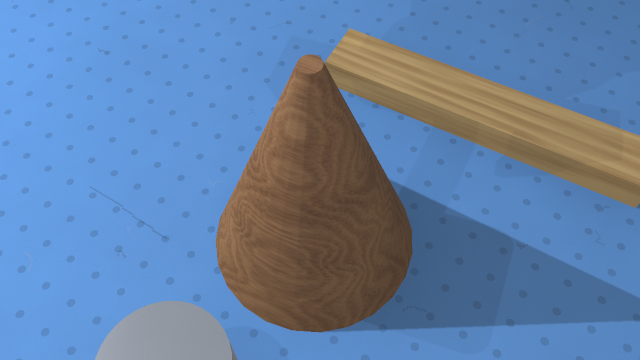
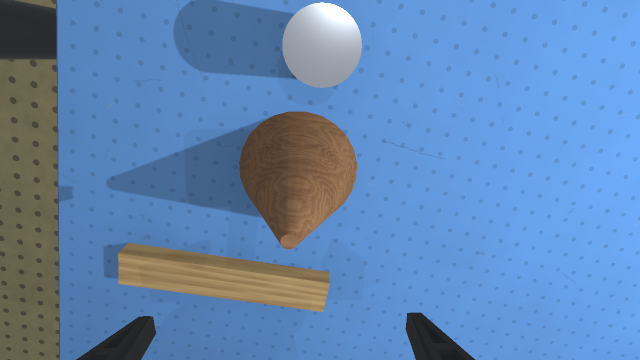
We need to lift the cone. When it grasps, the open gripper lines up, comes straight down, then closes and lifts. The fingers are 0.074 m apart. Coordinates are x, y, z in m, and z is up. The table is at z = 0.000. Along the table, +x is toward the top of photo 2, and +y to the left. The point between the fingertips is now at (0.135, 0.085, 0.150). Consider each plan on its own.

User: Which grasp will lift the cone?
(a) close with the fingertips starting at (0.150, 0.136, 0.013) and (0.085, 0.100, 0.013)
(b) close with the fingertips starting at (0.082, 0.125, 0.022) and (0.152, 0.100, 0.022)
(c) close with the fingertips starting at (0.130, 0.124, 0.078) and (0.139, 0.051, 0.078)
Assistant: (c)
